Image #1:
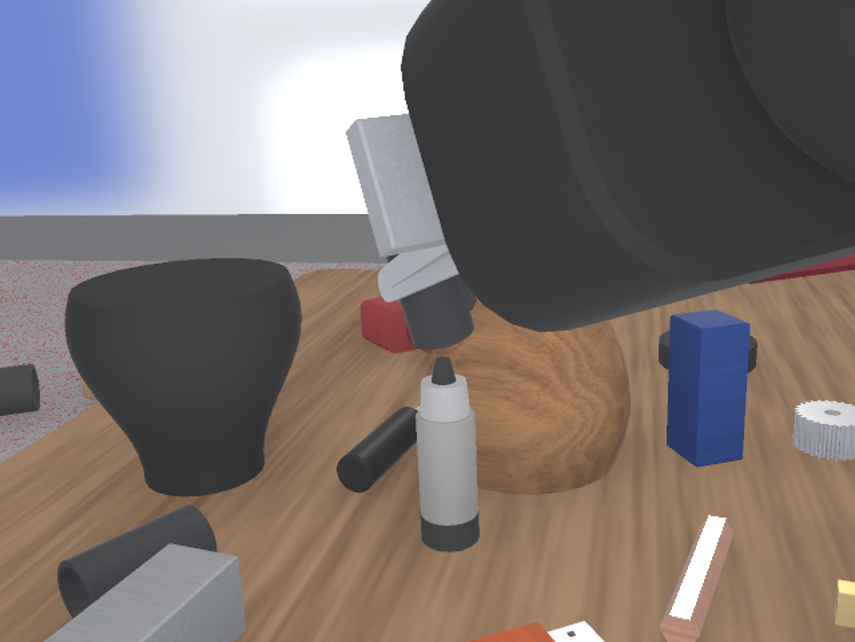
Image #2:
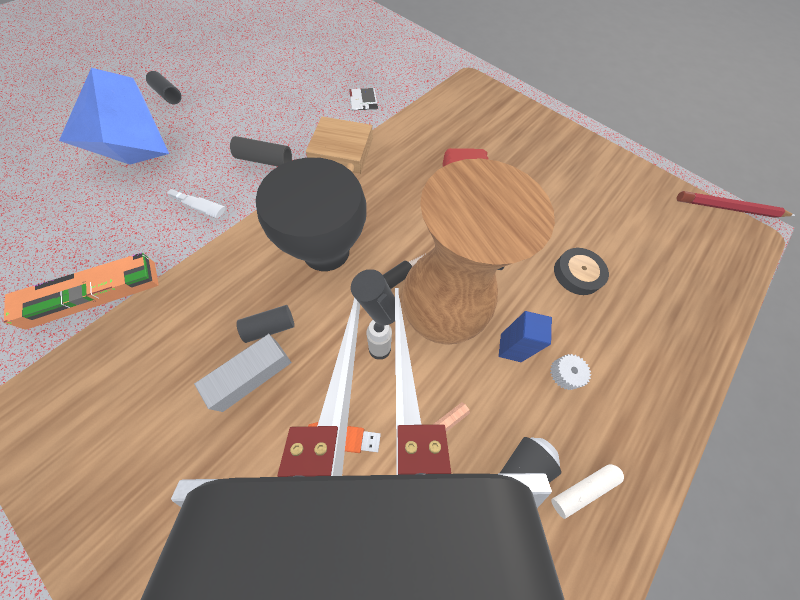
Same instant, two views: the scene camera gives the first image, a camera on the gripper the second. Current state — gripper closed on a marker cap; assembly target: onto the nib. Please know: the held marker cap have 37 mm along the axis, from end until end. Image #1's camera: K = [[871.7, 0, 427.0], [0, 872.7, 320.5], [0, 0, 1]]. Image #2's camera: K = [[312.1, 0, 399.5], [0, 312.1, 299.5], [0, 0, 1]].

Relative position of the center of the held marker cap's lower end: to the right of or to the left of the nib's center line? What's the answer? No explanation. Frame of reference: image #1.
right
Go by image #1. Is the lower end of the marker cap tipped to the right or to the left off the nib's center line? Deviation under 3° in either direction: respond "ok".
right
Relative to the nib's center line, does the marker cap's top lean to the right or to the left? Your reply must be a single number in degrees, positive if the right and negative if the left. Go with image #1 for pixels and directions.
-13
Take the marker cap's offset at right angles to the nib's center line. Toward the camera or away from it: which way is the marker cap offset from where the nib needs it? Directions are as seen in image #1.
Away
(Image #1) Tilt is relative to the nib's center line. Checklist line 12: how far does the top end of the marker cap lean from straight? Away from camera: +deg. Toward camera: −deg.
-8°
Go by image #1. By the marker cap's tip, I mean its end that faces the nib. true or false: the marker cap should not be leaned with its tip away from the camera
true
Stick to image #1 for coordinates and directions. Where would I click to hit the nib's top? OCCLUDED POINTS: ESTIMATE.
[442, 359]
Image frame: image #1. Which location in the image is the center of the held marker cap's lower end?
[443, 334]
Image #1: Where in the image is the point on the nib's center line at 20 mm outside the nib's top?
[439, 291]
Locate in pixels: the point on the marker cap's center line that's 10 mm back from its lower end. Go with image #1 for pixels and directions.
[434, 304]
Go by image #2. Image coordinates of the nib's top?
[378, 323]
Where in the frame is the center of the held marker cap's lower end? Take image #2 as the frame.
[385, 311]
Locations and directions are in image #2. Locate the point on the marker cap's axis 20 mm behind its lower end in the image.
[376, 298]
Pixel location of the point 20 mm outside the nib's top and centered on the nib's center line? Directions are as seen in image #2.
[378, 311]
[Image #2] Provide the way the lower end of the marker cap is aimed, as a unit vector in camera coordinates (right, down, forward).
[0.21, 0.40, 0.89]
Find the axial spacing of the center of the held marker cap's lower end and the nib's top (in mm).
5.0
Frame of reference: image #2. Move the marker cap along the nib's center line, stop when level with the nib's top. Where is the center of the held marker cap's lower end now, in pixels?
[385, 314]
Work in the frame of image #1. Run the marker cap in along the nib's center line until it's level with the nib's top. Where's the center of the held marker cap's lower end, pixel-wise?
[444, 350]
